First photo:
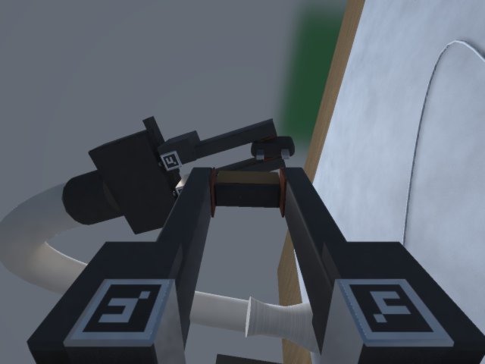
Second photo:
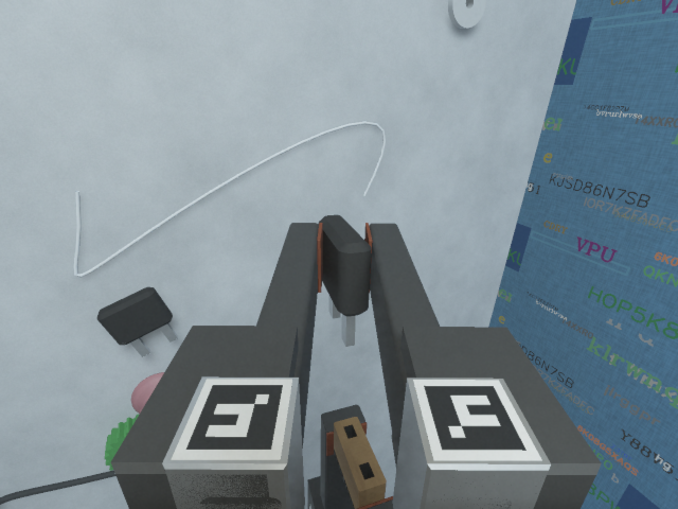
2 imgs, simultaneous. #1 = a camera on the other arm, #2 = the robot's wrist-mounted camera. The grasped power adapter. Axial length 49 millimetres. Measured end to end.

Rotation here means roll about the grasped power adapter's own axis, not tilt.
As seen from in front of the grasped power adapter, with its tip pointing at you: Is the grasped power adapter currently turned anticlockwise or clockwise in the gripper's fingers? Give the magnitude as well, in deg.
clockwise, 16 degrees

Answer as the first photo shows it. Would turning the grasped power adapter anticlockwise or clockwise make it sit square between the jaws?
anticlockwise

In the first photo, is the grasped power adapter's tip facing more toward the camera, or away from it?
toward

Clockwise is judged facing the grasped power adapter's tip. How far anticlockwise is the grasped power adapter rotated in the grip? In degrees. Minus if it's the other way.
-16
